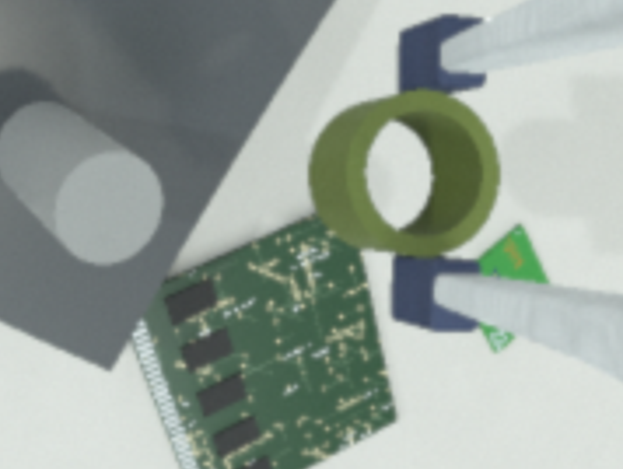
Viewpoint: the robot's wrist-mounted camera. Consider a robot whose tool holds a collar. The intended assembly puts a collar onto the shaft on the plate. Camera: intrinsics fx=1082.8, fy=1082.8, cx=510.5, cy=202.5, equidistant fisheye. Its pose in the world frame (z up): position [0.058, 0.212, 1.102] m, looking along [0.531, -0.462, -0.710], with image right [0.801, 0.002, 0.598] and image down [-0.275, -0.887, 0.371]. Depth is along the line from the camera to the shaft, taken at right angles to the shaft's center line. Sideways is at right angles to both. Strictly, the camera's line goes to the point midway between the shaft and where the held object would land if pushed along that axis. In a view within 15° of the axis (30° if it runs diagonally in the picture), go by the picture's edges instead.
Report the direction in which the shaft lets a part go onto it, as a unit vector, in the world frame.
[-0.07, -0.07, -1.00]
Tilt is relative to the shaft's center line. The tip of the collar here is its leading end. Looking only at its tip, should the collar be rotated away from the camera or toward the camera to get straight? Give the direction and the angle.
Toward the camera, 21°
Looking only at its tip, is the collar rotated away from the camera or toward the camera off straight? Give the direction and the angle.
Away from the camera, 21°
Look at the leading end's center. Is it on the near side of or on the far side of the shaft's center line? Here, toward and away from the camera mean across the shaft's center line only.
Far side
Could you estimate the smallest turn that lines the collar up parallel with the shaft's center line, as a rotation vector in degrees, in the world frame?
[20, 9, -2]
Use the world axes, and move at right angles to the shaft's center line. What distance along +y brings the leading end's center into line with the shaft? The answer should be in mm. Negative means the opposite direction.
+6.0
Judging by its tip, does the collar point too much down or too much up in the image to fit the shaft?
down
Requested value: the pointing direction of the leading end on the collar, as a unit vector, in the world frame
[0.10, -0.40, -0.91]
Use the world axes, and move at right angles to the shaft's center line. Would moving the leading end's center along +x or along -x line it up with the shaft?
-x
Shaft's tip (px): [109, 208]
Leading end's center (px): [379, 175]
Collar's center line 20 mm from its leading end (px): [425, 173]
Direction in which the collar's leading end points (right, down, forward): [-0.47, -0.01, 0.89]
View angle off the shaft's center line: 27 deg
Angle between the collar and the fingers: 0 deg
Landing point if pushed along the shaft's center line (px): [351, 162]
